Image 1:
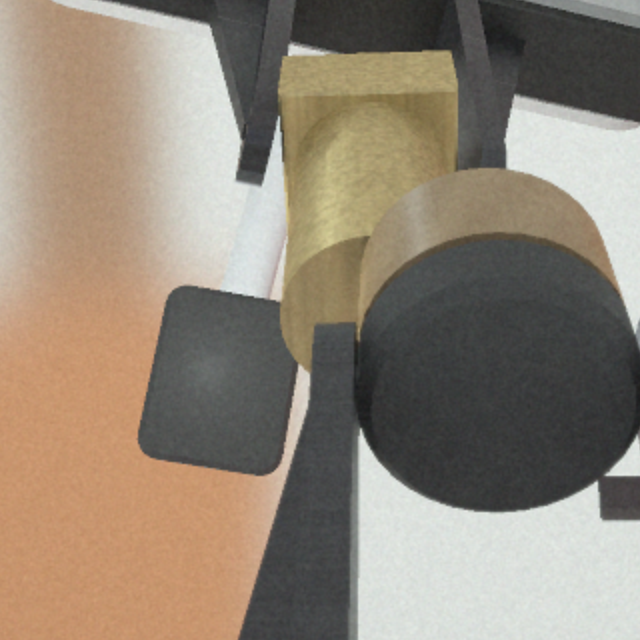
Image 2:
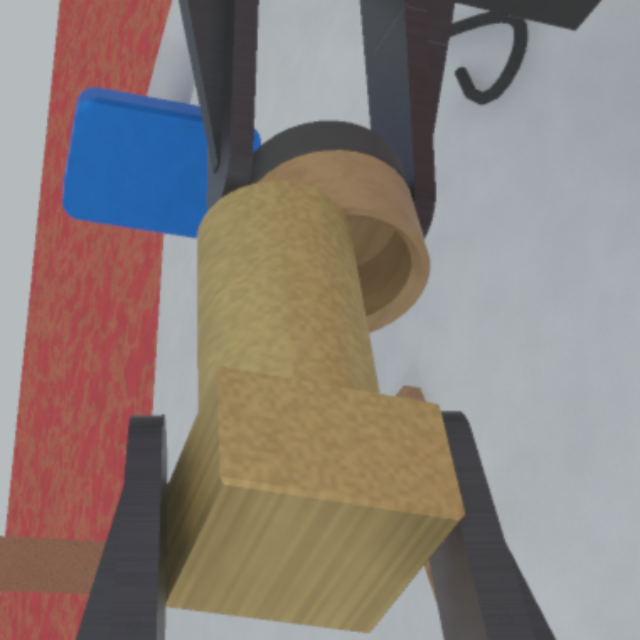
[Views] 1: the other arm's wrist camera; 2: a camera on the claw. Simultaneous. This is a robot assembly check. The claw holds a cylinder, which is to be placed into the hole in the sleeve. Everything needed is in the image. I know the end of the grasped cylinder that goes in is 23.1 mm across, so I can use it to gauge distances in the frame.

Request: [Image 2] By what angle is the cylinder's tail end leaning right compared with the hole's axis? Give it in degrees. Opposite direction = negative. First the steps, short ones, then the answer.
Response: Leading end at [273, 241]
50 mm back along its center line: [300, 536]
If it were straight, that would be at [312, 536]
The difference has a component of 11.3 px left
At about 8.91 px/mm, that's 11.3 / 8.91 = 1.3 mm
Its tail end leans asin(1.3 / 50) = 1° that way, so its leading end points right
Final answer: -1
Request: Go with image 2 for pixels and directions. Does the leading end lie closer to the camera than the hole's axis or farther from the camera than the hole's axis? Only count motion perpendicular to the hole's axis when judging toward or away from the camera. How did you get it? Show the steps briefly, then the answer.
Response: Image 2: leading end at [273, 241], hole at [337, 278]
Image 1: leading end at [375, 318], hole at [484, 278]
Let g be the gap along the axis, d the offset away from image 2's camera, and s the offset to the right in image 2
s ≈ -8.8 mm
In image 2 it looks -7.2 mm out along the axis: 0.7 g + 0.71 d + 0.03 s = -7.2
In image 1 it looks -13.6 mm across the axis (right is positive): 0.55 d + 0.83 s = -13.6
Solving: g = 1.7 mm, d = -11.4 mm
Final answer: closer
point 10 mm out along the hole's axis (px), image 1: [477, 234]
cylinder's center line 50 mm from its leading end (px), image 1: [369, 137]
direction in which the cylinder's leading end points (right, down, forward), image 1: [0.02, 0.42, -0.91]
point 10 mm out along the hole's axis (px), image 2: [346, 324]
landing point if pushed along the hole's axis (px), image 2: [272, 235]
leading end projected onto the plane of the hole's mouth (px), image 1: [375, 325]
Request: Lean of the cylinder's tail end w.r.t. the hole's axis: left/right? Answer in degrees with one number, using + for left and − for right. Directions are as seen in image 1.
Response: +1
